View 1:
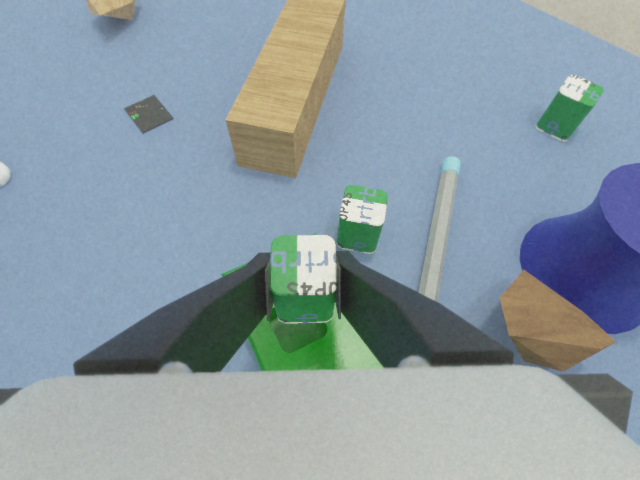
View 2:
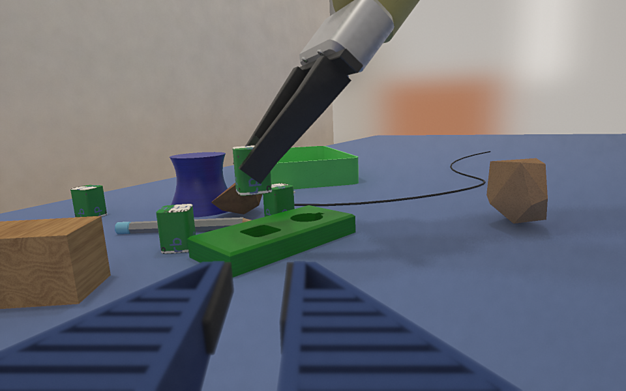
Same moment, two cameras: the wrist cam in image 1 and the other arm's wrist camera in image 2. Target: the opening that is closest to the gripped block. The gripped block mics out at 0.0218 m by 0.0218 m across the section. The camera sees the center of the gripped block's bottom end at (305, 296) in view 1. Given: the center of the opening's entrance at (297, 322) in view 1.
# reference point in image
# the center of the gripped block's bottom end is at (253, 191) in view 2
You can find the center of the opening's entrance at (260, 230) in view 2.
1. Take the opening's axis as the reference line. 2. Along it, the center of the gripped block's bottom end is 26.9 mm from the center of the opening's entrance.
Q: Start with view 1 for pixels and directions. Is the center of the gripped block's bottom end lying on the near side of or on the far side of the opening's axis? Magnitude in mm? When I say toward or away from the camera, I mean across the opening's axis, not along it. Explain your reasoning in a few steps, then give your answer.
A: View 1: bottom at (305, 296), opening at (297, 322)
View 2: bottom at (253, 191), opening at (260, 230)
Let g be the gap along the axis, d the offset away from view 1's camera, and s the offset to the right in view 1
s ≈ 4.2 mm
In view 1 it looks 9.5 mm out along the axis: 0.3 g + 0.95 d - 0.04 s = 9.5
In view 2 it looks 26.8 mm out along the axis: 0.96 g - 0.07 d + 0.28 s = 26.8
Solving: g = 26.8 mm, d = 1.7 mm
Final answer: far side, 1.7 mm
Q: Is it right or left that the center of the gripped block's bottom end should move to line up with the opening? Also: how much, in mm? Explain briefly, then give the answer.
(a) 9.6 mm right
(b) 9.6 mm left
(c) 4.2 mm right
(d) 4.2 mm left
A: Bottom at (305, 296), opening at (297, 322)
Gap along the axis ≈ 26.9 mm
Pushed straight in, it lands at (306, 317)
Its miss has a component of 9.2 px right
Scale that way ≈ 2.19 px/mm
Offset = 9.2 / 2.19 = 4.2 mm
Final answer: d
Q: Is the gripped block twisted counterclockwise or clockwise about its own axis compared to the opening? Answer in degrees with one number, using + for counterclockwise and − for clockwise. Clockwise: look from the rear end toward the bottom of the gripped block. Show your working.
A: Across its bottom, its midline runs from (278, 297) to (331, 296)
Matched to the opening, that would run from (281, 307) to (328, 285)
So it's rolled about 26° clockwise
Final answer: -26
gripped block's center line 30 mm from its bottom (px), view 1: (303, 263)
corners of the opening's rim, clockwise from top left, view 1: (264, 311), (308, 291), (330, 333), (285, 356)
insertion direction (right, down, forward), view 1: [-0.01, 0.49, 0.87]
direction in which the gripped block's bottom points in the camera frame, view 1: [-0.01, 0.49, 0.87]
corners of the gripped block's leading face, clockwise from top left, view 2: (236, 190), (265, 187), (272, 192), (240, 196)
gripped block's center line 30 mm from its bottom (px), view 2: (250, 147)
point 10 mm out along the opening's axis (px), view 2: (259, 216)
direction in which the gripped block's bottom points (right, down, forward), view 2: [0.04, 0.98, 0.21]
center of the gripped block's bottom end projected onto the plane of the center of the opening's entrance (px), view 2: (256, 229)
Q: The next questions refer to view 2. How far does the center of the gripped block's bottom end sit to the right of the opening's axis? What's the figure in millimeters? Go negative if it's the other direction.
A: -2.6
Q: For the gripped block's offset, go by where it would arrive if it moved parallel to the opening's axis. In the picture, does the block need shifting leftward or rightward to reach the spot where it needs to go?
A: It needs shifting rightward.
